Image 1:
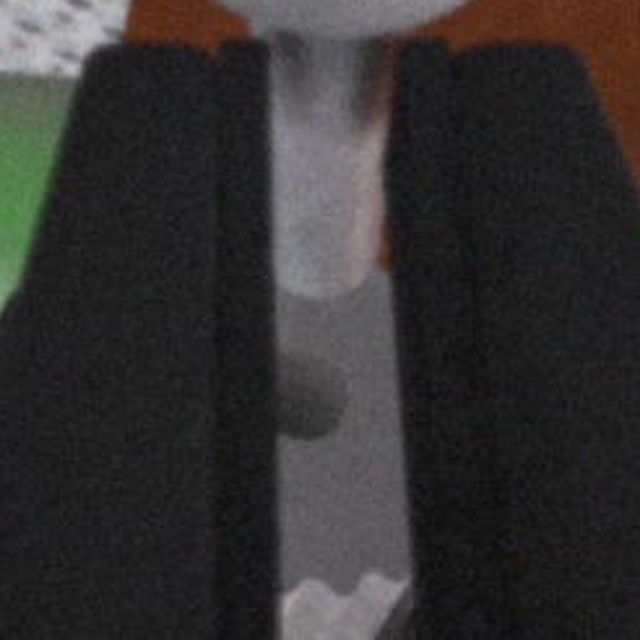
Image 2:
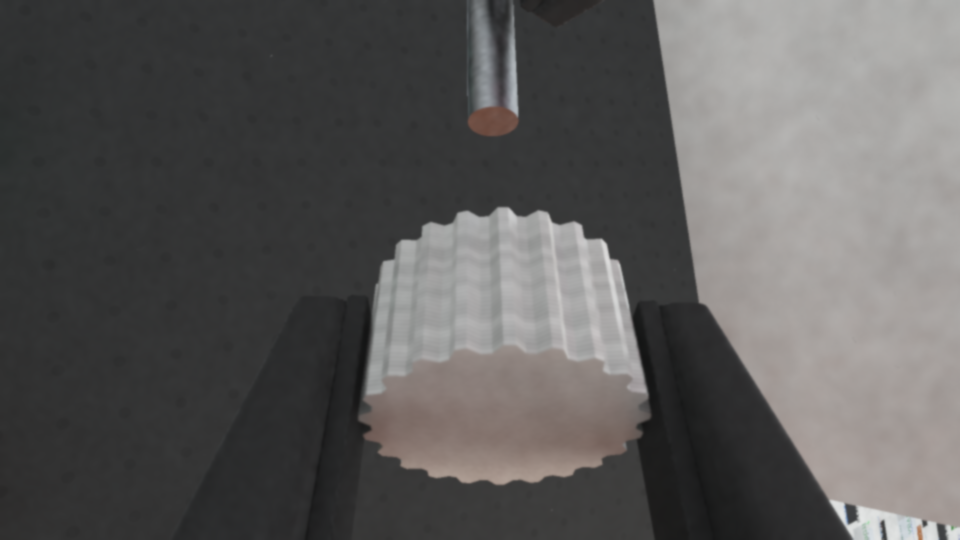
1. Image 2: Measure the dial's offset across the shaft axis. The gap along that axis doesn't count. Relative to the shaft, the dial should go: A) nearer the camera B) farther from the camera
B

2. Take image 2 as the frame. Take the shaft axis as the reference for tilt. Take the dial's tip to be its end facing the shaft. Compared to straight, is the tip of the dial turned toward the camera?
No
